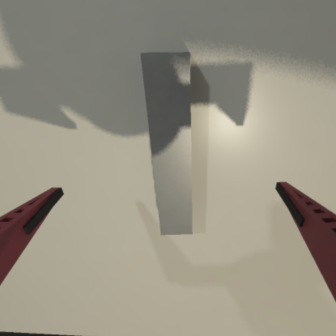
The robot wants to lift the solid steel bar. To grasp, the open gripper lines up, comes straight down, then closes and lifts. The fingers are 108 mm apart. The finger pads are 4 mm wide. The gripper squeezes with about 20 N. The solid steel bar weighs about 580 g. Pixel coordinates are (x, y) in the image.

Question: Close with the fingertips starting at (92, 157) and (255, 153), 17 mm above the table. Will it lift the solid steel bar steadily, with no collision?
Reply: Yes
